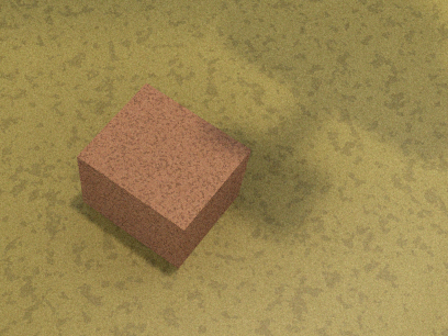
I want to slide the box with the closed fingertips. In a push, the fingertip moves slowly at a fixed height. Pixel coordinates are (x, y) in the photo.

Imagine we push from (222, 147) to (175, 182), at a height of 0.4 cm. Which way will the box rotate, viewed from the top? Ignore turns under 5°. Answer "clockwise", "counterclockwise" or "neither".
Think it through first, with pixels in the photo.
In the photo, it goes mostly left.
The center of mass is at (162, 177). Projected to the push's height, it's at (161, 194).
The push's line passes through the center of mass.
Pushing left, through the center of mass, slides it with almost no turn.
Answer: neither
